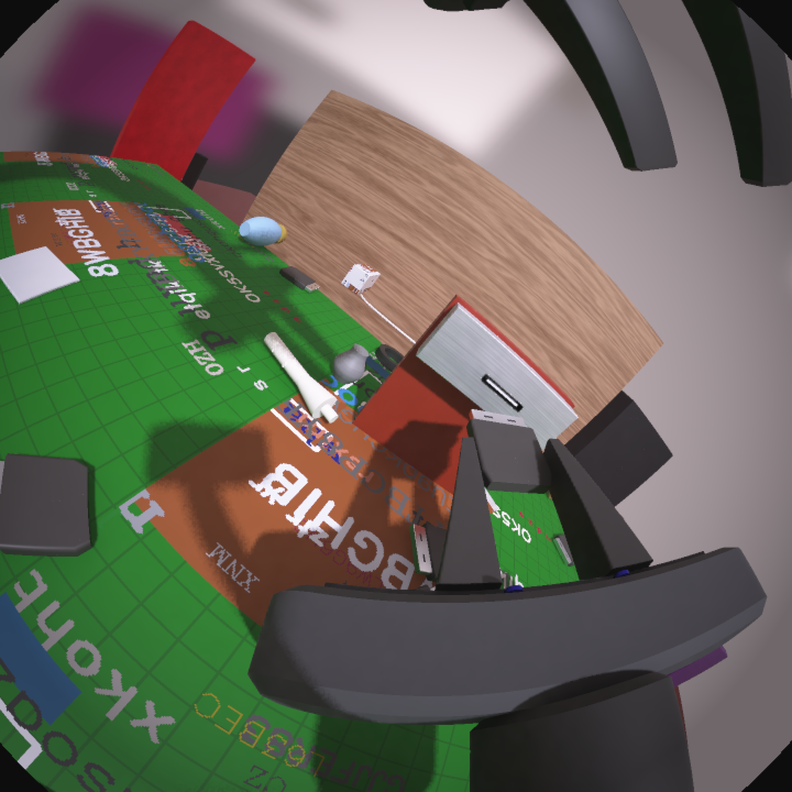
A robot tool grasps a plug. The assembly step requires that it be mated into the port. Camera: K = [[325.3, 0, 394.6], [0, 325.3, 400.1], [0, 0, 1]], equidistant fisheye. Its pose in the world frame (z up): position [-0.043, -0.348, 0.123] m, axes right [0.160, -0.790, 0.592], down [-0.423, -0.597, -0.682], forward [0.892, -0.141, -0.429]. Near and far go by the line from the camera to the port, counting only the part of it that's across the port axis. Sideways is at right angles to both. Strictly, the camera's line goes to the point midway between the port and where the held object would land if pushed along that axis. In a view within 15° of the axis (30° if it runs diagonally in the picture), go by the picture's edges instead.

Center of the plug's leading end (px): x=496, y=416
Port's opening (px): x=502, y=393
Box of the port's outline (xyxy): [480, 373, 523, 412]
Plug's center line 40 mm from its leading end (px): x=517, y=478
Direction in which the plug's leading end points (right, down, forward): [-0.01, -0.63, 0.78]
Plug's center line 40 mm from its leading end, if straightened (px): x=507, y=462
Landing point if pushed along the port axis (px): x=492, y=398
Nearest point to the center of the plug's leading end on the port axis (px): x=508, y=411
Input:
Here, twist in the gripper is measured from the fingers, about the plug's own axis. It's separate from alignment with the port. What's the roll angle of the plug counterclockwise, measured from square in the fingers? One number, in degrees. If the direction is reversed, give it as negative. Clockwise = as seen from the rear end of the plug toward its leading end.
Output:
-13
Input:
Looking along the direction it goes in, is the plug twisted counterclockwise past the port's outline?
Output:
Yes.
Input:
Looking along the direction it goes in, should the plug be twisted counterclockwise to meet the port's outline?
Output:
No.
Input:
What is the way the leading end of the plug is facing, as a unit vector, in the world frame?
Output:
[0.96, 0.27, 0.09]
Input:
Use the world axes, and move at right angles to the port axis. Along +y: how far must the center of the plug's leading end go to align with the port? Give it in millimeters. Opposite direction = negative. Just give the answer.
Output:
-2.6
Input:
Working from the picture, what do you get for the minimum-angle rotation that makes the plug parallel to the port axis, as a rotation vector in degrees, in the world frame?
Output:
[0, 5, -16]
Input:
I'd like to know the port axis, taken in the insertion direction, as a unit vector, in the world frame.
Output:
[1.00, 0.00, 0.00]
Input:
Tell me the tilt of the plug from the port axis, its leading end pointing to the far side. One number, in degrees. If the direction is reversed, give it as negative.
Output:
-16
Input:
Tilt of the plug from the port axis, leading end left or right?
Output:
Left
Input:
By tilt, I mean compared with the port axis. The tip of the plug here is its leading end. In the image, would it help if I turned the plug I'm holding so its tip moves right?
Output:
Yes
